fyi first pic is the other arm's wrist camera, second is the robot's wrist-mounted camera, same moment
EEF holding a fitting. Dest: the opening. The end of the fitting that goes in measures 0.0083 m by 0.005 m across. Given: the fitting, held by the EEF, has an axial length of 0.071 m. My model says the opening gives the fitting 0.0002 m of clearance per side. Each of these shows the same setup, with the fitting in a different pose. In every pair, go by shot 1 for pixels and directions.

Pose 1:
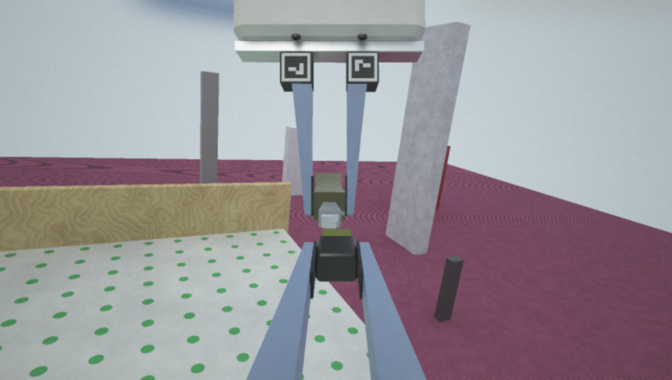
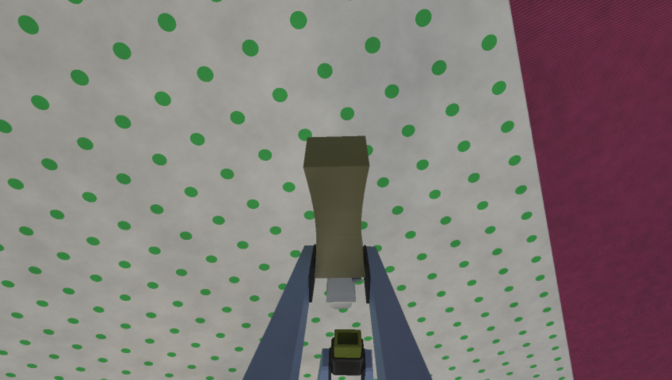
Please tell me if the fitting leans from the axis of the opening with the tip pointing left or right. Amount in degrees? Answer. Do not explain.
Right, 2 degrees
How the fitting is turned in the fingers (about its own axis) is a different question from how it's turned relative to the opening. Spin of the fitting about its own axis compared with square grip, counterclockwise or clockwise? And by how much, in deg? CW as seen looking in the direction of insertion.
Counterclockwise, 1 degree

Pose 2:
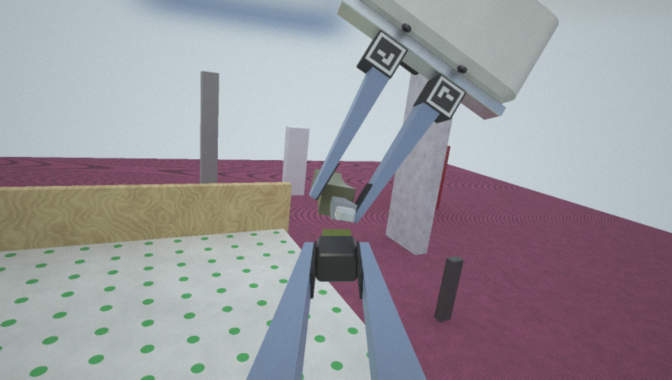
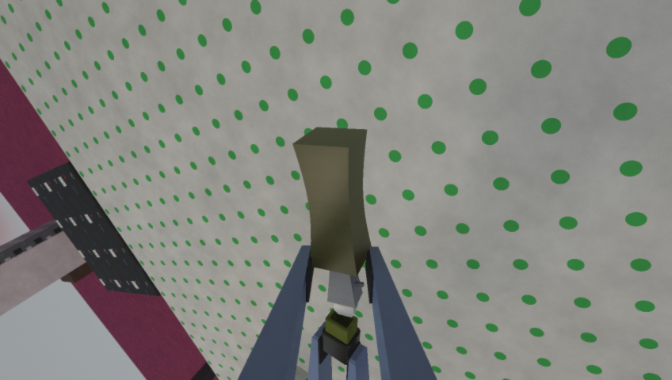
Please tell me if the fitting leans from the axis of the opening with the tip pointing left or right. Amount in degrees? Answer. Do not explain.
Right, 10 degrees
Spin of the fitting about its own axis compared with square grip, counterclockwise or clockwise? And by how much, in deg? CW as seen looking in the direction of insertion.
Clockwise, 21 degrees

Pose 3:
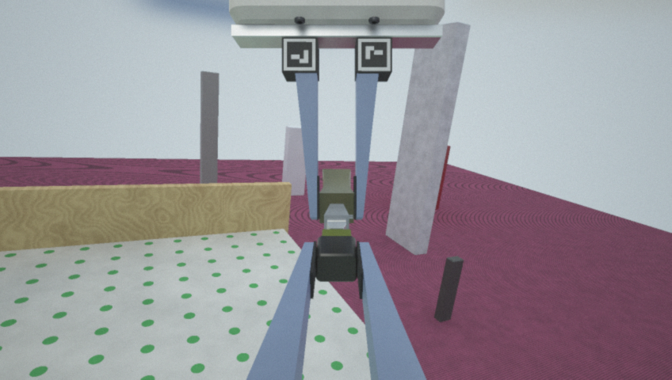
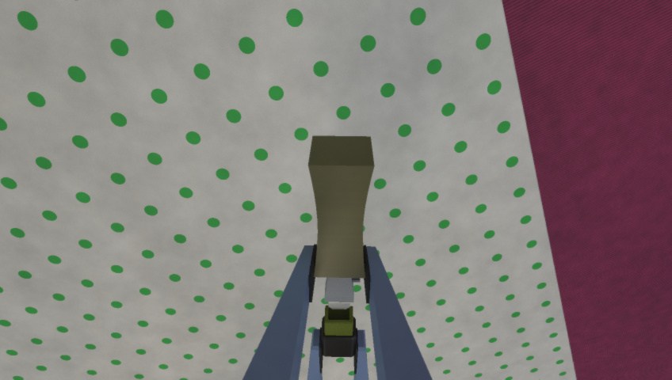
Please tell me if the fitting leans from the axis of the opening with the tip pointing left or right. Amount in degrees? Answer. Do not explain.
0 degrees
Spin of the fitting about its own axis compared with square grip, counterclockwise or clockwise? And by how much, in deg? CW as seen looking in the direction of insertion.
0 degrees

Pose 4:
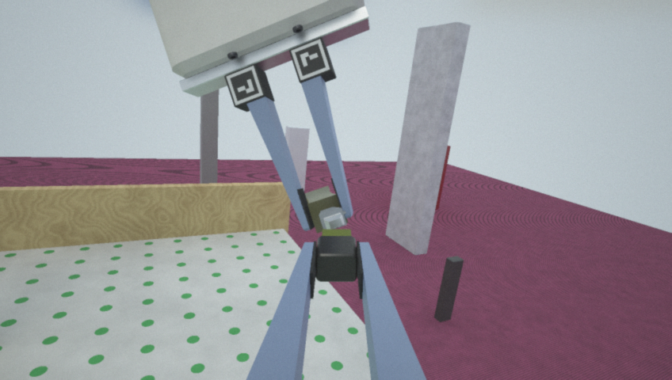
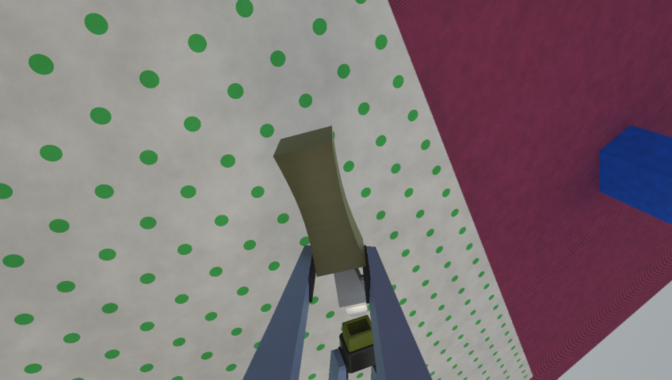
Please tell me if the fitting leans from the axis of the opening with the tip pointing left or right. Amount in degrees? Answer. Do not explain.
Right, 9 degrees
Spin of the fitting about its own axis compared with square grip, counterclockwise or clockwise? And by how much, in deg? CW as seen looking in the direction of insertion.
Counterclockwise, 2 degrees

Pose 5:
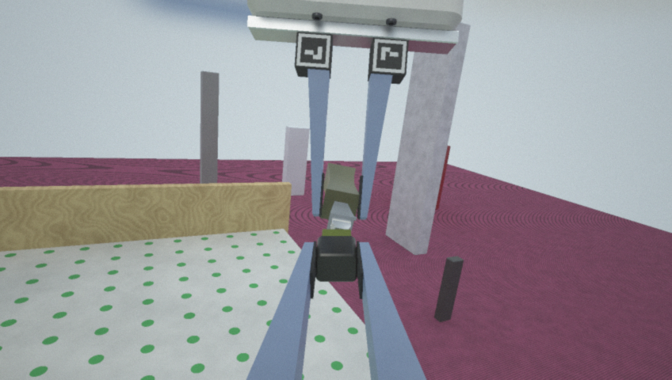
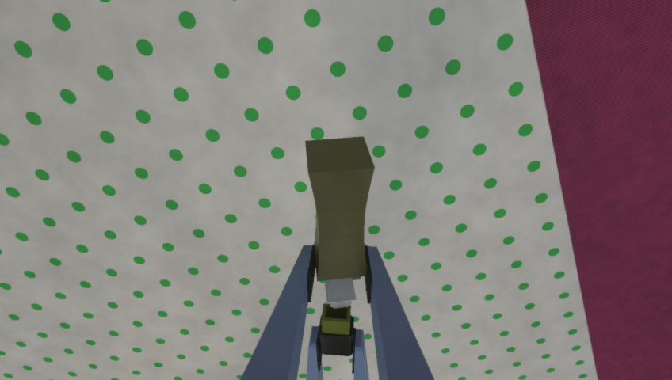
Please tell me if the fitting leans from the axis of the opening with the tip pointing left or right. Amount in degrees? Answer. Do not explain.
0 degrees
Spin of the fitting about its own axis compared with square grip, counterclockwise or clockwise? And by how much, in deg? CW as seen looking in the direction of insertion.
Counterclockwise, 8 degrees
